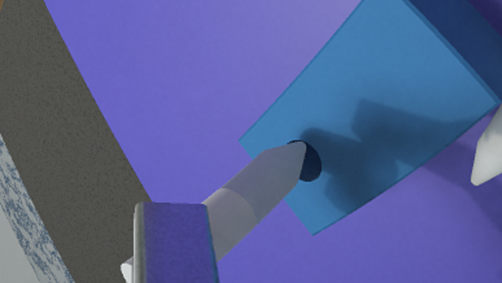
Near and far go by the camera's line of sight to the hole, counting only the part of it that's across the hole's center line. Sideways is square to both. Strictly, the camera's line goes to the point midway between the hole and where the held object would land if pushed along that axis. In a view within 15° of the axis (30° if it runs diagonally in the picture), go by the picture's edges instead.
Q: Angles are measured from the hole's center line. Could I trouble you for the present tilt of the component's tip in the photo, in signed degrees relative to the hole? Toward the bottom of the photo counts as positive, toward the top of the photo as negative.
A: -6°
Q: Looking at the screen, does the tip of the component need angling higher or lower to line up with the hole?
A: Lower
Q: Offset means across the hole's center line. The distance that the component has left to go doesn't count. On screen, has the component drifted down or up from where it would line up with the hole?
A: Up
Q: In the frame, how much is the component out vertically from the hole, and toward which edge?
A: 4 mm, toward the top edge
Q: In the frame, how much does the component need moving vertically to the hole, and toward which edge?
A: 4 mm, toward the bottom edge
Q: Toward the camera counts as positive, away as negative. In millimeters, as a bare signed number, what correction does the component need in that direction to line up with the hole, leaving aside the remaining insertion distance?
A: -5
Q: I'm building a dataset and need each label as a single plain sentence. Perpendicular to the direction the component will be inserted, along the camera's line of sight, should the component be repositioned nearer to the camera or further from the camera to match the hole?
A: It should be repositioned further from the camera.
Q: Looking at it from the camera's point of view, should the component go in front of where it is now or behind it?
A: behind
